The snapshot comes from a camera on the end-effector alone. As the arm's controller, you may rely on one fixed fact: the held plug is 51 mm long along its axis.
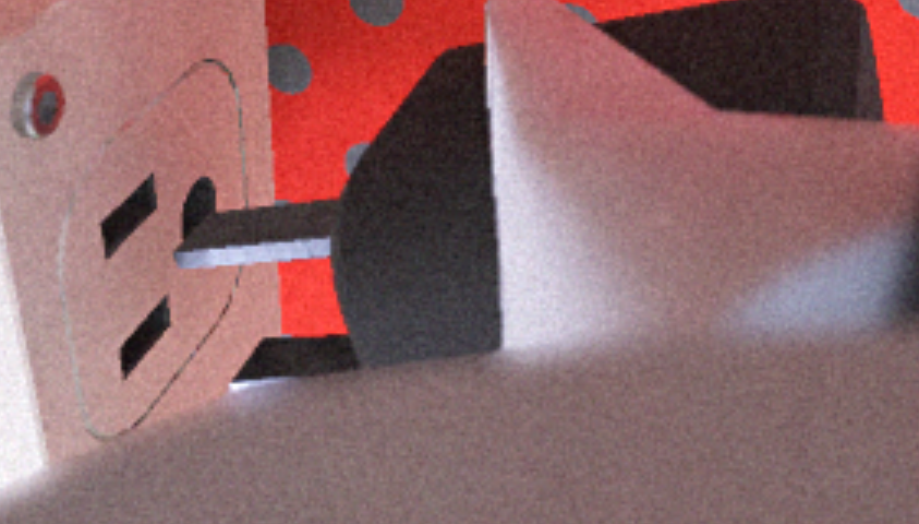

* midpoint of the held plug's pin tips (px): [246, 271]
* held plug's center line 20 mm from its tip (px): [459, 253]
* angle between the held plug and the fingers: 69.4 deg
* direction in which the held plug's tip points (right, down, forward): [-0.88, 0.11, 0.47]
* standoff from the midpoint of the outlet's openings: 8.1 mm
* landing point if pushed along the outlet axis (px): [164, 253]
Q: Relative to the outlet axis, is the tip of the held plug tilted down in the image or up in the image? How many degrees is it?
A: down, 14.7 deg
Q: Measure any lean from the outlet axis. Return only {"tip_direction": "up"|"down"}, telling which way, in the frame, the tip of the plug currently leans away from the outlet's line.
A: {"tip_direction": "down"}
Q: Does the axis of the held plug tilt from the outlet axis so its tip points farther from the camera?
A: yes
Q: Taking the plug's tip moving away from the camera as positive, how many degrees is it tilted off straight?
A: 12.3°
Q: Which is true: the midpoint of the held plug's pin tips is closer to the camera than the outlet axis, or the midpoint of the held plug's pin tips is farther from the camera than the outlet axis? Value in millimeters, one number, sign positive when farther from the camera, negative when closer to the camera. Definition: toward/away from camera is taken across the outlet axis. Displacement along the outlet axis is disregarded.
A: -0.4
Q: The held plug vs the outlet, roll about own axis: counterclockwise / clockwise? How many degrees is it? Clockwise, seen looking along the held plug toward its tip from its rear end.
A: 0.0 deg
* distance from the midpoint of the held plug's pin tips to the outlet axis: 0.8 mm
